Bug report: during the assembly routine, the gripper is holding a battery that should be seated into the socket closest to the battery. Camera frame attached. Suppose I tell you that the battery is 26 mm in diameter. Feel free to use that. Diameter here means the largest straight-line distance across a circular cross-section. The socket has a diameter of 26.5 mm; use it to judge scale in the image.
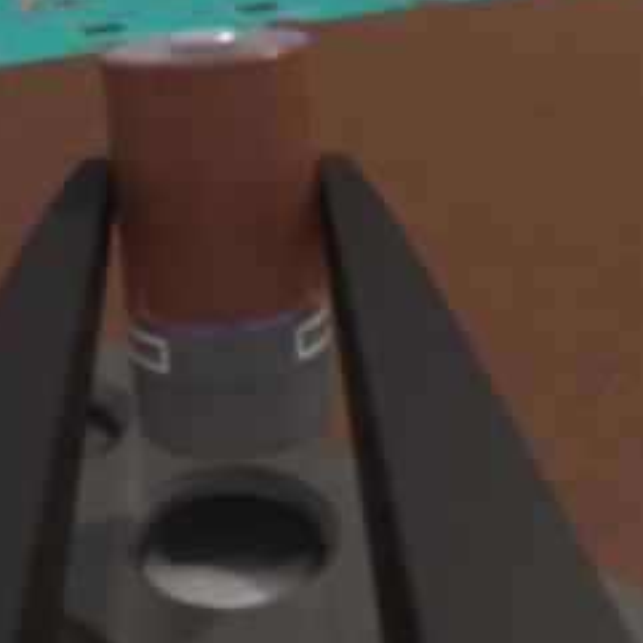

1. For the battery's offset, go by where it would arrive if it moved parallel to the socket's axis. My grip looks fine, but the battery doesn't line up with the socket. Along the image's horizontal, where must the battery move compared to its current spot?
To the left of it.
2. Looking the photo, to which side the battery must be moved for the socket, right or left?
Left
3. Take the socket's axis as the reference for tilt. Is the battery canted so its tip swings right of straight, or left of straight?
Right
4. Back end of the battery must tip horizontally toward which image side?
Right
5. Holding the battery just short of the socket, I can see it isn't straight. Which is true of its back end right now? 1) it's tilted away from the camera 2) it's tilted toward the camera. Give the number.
1
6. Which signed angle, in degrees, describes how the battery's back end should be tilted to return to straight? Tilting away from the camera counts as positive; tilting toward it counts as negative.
-9°
